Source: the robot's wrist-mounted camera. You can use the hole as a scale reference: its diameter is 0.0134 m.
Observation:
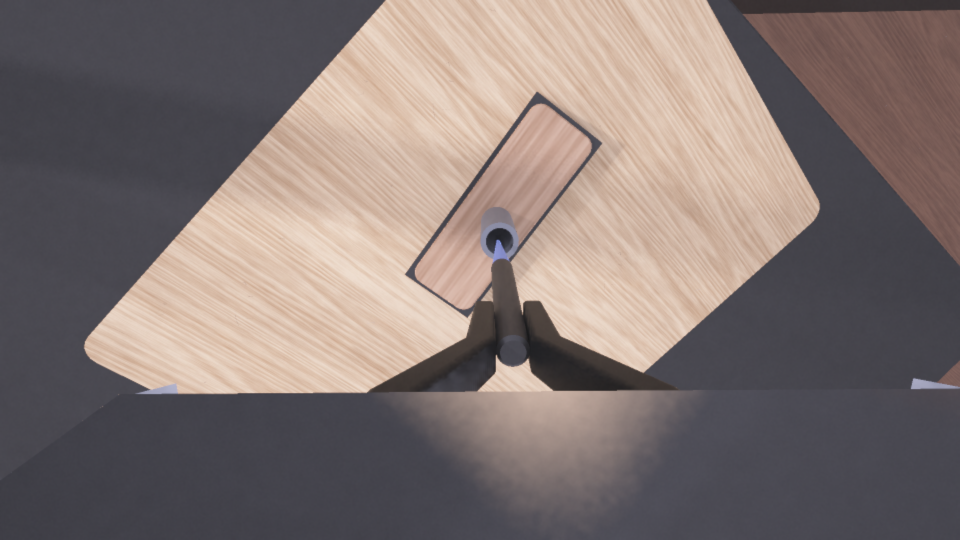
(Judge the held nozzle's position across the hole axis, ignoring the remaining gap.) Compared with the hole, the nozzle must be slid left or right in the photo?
Right

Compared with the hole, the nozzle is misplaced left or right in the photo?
Left
